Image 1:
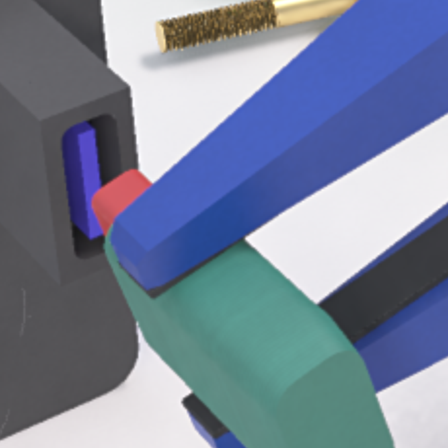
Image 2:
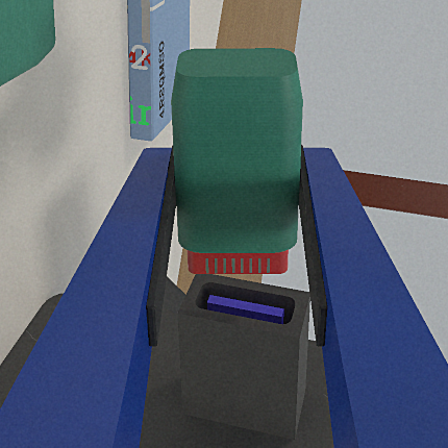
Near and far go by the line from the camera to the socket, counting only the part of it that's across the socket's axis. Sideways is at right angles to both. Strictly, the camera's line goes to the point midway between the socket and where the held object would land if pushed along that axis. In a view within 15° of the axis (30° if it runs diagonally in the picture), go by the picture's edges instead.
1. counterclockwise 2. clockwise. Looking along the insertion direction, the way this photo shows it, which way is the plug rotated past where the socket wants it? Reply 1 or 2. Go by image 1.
1
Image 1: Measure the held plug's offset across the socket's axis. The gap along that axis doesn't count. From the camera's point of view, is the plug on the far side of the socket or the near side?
The far side
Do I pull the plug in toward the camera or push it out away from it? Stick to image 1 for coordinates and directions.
Pull it in toward the camera, 1.3 mm.
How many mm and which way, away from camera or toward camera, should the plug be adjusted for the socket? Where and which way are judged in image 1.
1.3 mm toward the camera.
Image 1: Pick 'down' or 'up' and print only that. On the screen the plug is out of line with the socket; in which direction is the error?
down
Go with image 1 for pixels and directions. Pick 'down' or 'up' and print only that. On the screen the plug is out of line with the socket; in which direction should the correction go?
up
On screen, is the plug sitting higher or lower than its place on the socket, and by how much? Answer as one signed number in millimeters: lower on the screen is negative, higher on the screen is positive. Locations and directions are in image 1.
-0.7 mm
